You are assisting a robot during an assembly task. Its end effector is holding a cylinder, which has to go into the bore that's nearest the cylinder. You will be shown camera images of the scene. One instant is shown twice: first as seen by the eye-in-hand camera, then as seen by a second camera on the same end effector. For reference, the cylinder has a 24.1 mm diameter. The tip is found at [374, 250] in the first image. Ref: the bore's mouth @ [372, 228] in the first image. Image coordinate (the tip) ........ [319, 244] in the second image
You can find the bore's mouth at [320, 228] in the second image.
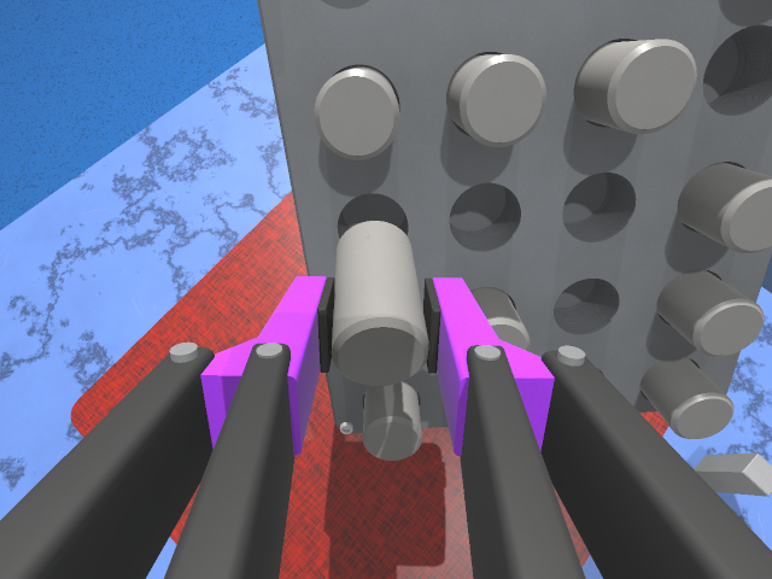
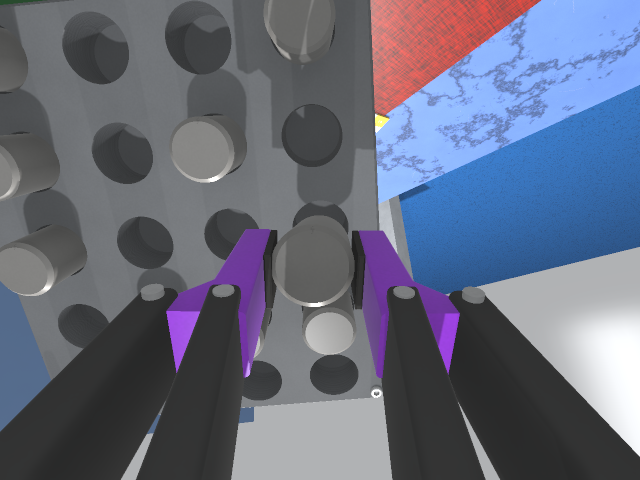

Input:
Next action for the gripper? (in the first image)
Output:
Swing the cylinder's rear end 3.4° left and 11.7° towards the camera, pivoting on its tip. Move the cylinder 0.7 mm left. Then slide it straight in.
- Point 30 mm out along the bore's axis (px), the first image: [371, 260]
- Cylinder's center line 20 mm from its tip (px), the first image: [376, 289]
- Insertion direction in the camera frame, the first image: [-0.01, -0.45, 0.89]
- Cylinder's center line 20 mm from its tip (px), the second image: [316, 252]
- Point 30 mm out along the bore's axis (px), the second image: [321, 251]
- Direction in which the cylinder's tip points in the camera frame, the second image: [0.04, -0.12, 0.99]
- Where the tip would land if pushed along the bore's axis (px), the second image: [319, 228]
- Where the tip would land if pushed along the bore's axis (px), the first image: [374, 227]
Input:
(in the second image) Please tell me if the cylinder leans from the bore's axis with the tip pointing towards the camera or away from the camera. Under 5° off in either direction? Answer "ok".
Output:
Away
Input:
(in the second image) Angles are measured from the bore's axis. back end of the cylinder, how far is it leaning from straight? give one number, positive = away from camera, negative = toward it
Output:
-11.9°
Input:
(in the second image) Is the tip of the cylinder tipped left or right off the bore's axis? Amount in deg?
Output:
2.5° right
